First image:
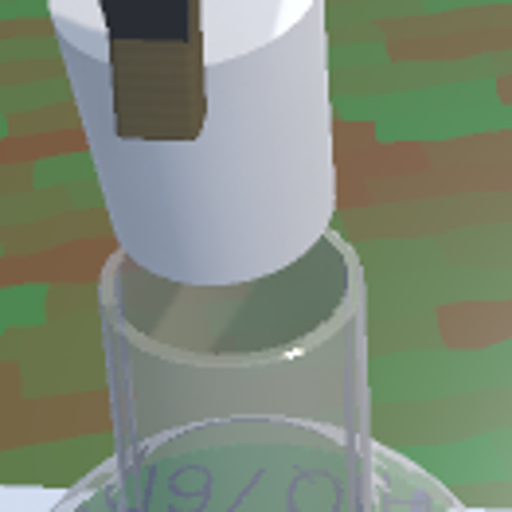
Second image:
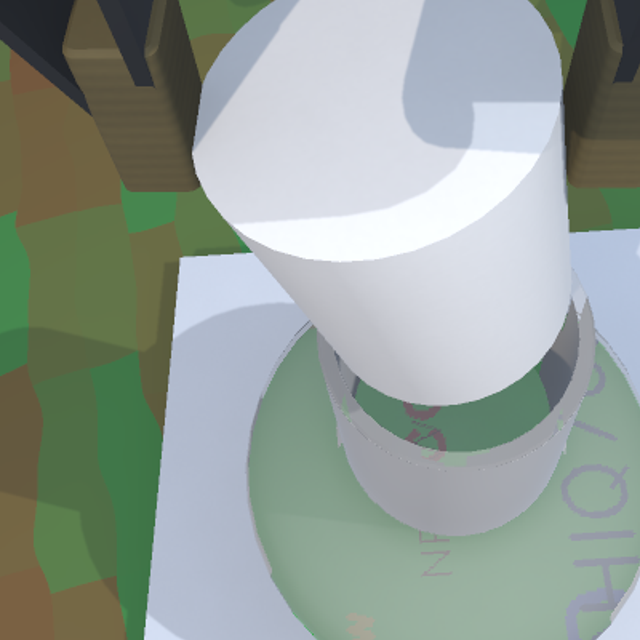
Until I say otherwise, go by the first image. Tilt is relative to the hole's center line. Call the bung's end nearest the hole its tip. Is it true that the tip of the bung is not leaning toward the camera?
Yes
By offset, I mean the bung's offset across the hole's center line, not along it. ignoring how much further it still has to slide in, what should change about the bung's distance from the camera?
make it farther
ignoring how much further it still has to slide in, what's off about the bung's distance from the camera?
it's too close
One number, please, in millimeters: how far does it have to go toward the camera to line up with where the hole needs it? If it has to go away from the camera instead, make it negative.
-1.6 mm
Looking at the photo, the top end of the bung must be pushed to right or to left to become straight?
right
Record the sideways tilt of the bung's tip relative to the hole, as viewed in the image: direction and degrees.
Right, 4°
